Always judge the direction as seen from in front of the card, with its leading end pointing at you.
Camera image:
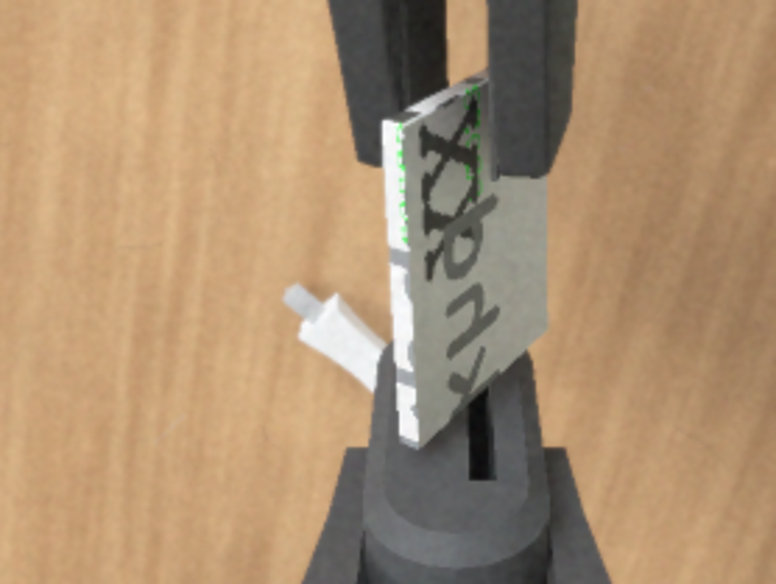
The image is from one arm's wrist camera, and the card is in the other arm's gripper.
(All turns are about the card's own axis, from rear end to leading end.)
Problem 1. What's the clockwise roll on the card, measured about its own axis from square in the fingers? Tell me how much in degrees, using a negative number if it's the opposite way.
-20.7

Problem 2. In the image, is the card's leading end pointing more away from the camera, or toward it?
away
